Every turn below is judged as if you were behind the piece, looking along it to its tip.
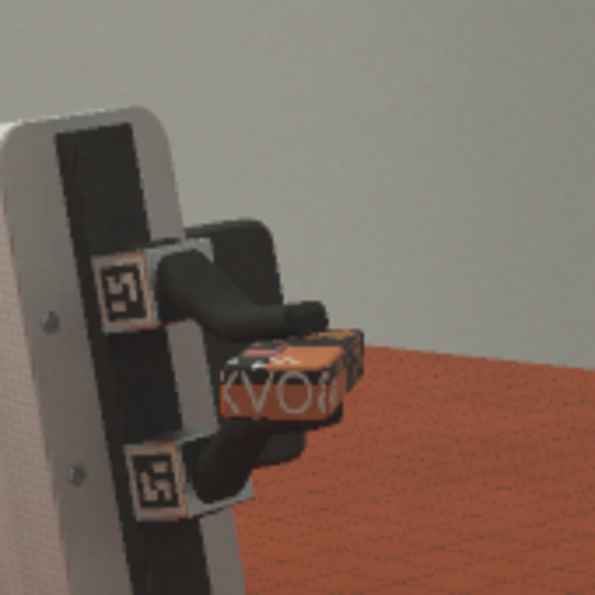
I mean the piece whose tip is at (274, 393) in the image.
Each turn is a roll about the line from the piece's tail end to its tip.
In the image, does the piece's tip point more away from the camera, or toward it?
toward

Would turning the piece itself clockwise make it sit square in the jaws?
yes
